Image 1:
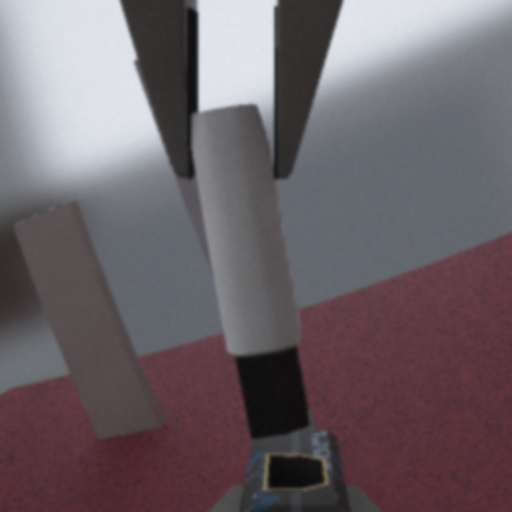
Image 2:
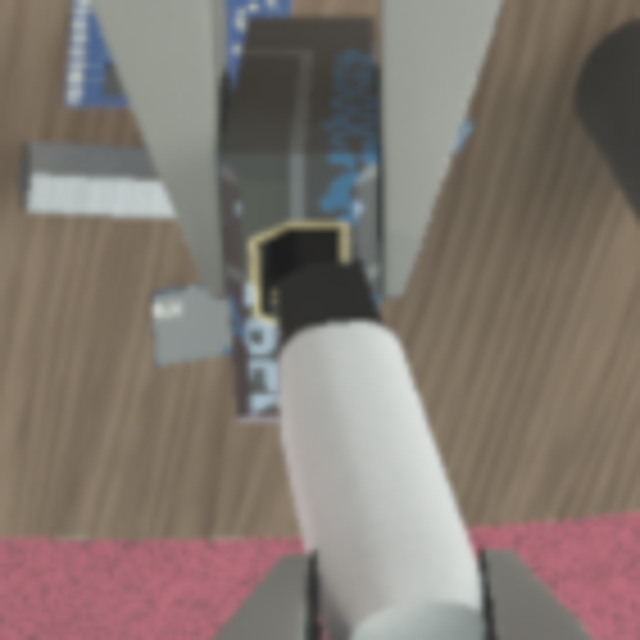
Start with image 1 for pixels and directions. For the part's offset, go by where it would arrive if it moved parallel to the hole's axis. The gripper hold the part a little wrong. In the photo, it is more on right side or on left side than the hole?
Left side

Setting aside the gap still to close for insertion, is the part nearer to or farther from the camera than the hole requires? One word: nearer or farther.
nearer

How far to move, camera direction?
2.2 mm away from the camera.

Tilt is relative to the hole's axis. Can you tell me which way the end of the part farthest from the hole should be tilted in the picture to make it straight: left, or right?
Right

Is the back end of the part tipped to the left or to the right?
left
